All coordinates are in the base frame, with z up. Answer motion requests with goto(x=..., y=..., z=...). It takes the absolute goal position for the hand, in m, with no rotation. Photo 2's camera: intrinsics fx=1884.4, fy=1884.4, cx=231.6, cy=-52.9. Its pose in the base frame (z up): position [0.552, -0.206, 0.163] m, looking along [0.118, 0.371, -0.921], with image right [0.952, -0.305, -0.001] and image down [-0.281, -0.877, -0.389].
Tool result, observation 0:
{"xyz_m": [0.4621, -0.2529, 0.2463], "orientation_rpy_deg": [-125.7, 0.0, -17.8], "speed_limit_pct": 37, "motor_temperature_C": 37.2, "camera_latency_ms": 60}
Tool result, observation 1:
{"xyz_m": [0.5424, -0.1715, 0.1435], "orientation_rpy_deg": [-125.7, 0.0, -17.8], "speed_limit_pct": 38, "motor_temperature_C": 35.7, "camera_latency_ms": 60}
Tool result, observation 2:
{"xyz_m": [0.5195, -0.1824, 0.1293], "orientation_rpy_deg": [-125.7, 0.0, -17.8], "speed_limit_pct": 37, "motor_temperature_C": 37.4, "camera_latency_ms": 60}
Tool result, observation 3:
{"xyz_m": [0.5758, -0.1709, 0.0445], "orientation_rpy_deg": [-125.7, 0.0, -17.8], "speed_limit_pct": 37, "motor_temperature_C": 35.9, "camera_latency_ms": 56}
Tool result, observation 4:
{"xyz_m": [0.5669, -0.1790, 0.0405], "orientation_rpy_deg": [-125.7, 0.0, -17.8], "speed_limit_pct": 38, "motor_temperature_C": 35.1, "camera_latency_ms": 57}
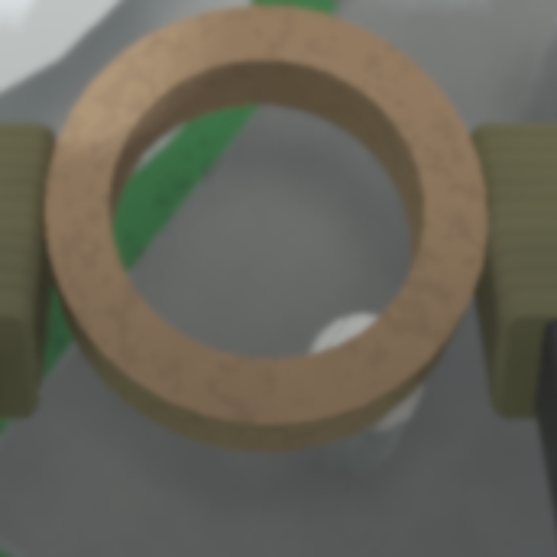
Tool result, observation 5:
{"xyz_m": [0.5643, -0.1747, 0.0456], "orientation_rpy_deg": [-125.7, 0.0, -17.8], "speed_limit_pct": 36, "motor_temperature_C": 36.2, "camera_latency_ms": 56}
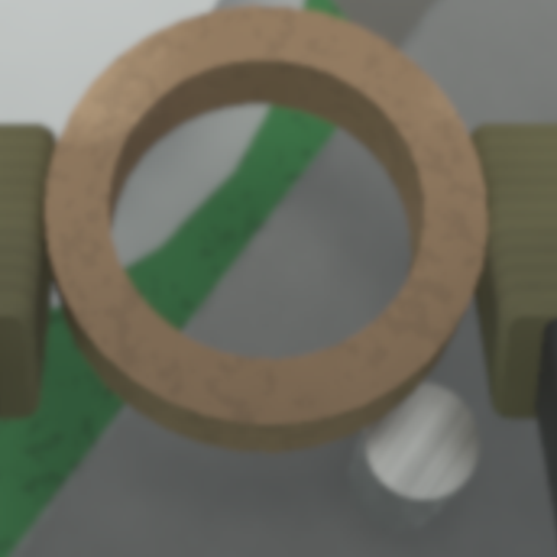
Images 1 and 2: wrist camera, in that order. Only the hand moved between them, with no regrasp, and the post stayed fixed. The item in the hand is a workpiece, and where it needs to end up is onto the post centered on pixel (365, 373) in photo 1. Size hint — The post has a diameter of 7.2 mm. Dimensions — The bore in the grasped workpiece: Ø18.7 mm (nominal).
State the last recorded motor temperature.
36.2 C

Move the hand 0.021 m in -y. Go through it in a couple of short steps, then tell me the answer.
Now at [0.5643, -0.1747, 0.0456]
Move by [0.0000, -0.0210, 0.0000]
x: 0.5643 + 0.0000 = 0.5643
y: -0.1747 - 0.0210 = -0.1957
z: 0.0456 + 0.0000 = 0.0456
Final answer: goto(x=0.5643, y=-0.1957, z=0.0456)

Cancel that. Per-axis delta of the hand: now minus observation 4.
[-0.0026, 0.0043, 0.0051]

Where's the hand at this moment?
[0.5643, -0.1747, 0.0456]
